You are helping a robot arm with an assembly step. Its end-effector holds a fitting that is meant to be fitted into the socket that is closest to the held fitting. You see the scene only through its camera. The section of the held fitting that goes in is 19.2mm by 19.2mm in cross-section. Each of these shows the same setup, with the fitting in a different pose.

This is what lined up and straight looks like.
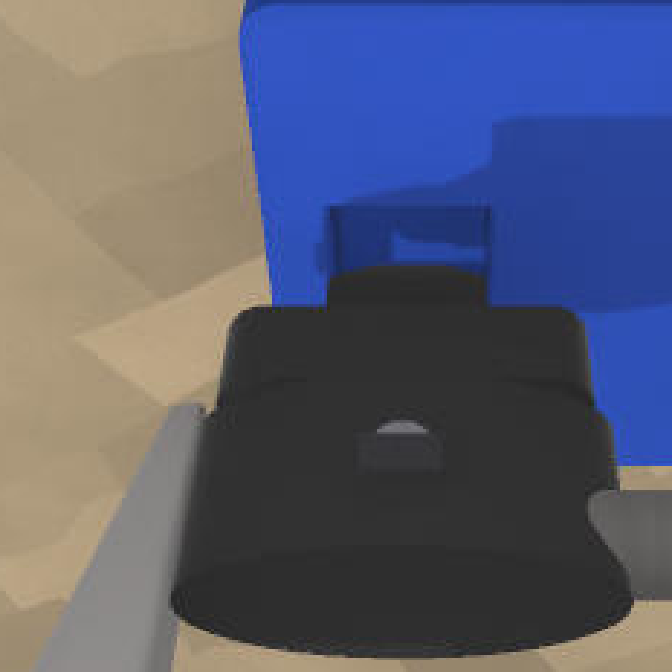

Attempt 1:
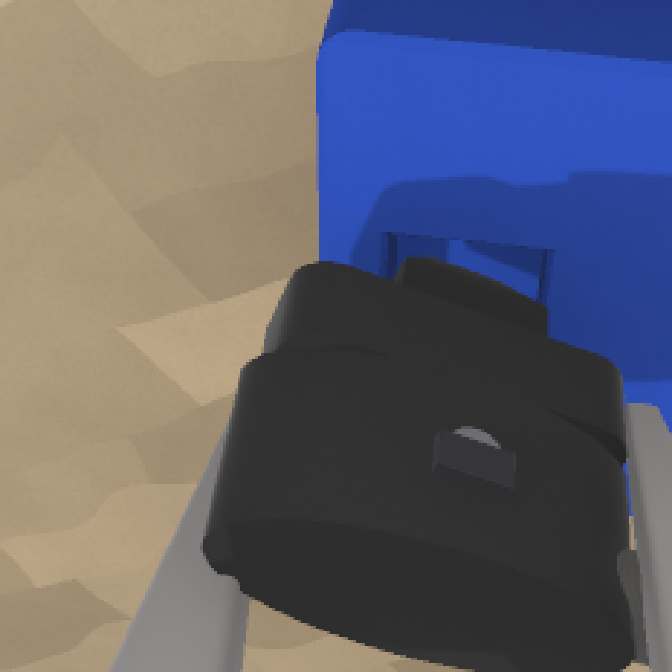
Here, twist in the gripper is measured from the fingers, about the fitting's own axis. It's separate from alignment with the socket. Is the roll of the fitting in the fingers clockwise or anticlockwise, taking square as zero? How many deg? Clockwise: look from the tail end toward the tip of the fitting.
clockwise, 23°

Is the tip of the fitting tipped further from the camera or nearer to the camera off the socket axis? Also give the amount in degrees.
0°

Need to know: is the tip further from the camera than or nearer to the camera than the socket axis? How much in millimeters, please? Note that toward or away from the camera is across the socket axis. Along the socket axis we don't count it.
nearer, 2.1 mm

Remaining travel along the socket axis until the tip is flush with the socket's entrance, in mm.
0.4 mm

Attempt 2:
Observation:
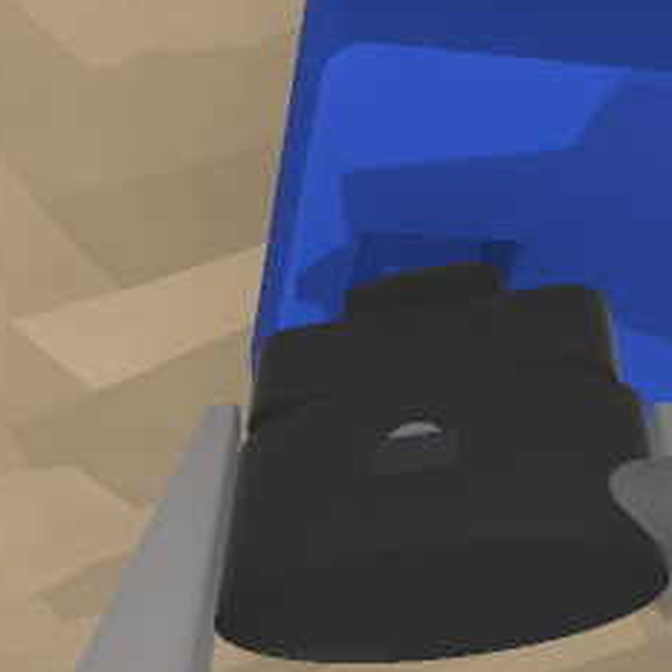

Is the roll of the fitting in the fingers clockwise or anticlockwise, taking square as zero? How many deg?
anticlockwise, 12°

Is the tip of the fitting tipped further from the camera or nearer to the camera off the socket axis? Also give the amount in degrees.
further, 7°

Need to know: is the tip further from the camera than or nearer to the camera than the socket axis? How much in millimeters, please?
nearer, 2.8 mm

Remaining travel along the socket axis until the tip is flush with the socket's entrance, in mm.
2.5 mm

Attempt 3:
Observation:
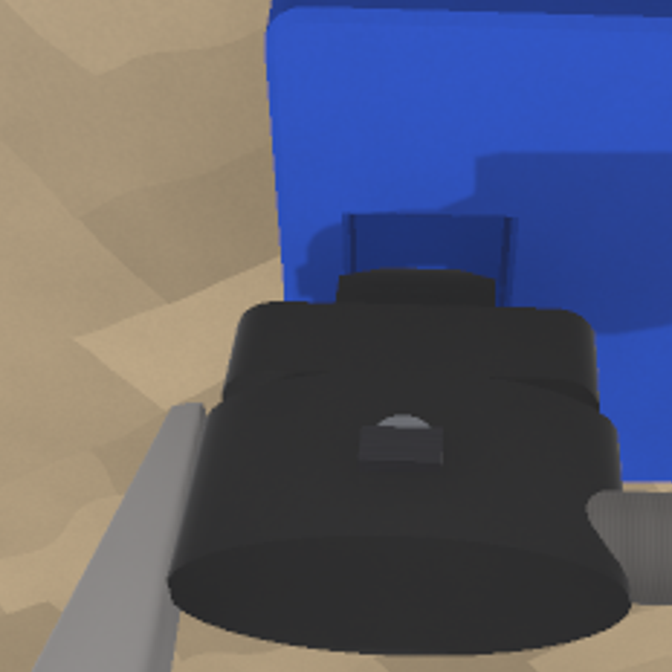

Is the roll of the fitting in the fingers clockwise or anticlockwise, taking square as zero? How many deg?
0°

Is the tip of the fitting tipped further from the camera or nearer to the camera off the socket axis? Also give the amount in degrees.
further, 2°

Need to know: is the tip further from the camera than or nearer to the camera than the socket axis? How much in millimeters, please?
further, 1.9 mm

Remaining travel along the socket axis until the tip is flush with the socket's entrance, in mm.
1.0 mm

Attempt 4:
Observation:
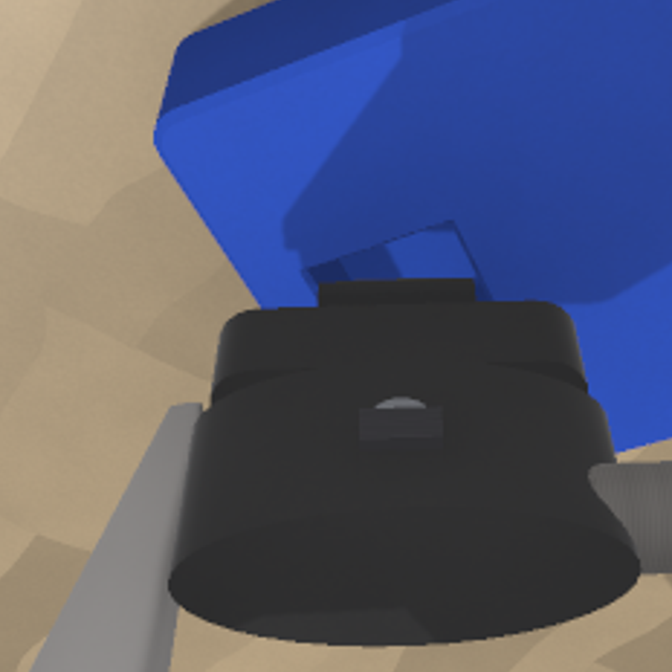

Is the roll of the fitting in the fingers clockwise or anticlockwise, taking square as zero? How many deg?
0°

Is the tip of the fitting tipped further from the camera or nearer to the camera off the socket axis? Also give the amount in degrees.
further, 6°

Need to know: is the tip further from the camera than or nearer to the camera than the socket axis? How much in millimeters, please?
nearer, 2.3 mm

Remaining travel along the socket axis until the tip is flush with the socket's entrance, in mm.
3.7 mm

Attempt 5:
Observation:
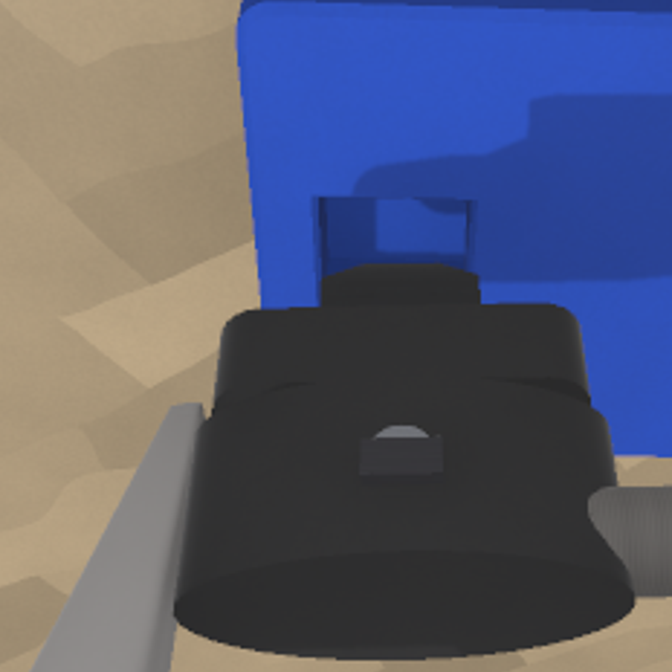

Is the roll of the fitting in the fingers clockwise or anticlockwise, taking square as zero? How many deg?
0°

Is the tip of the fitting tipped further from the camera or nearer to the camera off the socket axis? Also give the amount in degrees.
nearer, 1°

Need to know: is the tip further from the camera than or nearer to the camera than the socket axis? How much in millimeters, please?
nearer, 4.0 mm

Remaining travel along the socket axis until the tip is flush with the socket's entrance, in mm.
10.8 mm

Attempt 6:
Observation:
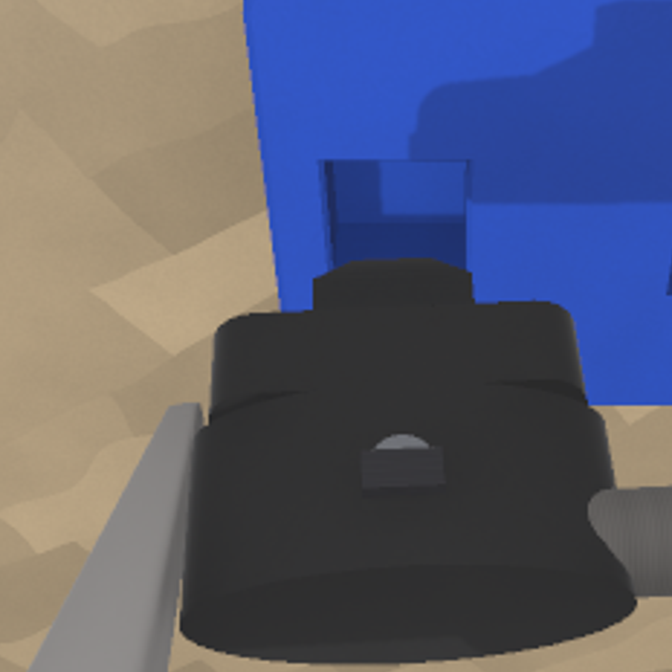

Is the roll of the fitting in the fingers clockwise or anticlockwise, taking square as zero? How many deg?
0°

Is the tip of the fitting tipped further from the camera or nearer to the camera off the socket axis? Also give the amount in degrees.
nearer, 4°

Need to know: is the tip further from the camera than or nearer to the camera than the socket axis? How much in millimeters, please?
nearer, 8.9 mm

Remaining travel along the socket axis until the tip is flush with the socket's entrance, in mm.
24.9 mm

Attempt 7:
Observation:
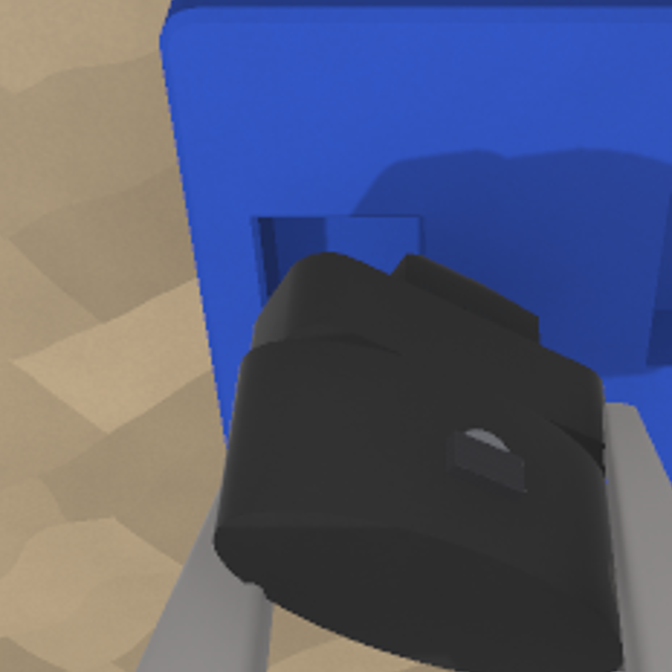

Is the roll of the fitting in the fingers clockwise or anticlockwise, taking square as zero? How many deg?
clockwise, 32°

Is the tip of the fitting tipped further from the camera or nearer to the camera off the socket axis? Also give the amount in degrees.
nearer, 3°

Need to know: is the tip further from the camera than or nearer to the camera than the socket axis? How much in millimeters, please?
nearer, 0.9 mm

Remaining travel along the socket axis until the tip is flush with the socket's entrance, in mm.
2.0 mm
